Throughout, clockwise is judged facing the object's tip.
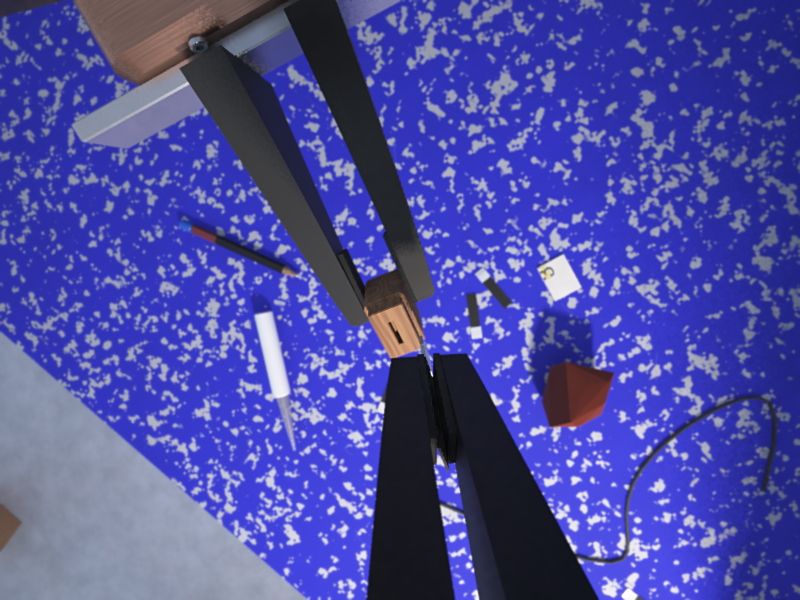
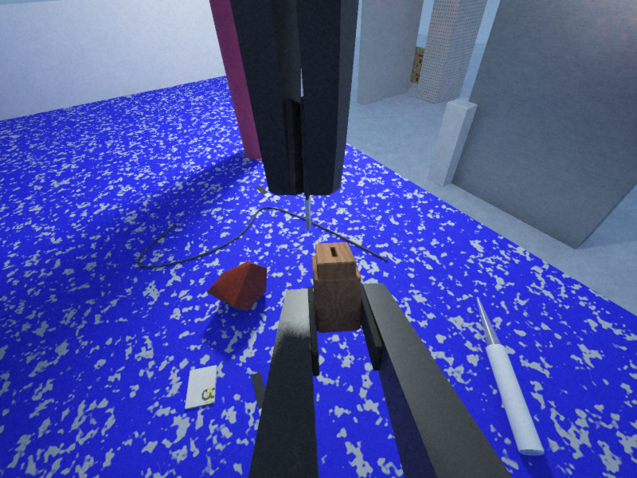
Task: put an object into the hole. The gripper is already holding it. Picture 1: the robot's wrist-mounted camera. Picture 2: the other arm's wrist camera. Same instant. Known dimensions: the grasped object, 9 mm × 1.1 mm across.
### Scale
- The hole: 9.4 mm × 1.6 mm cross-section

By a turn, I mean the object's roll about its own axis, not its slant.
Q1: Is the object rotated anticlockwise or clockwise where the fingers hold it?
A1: clockwise

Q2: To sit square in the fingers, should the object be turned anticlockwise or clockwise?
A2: anticlockwise
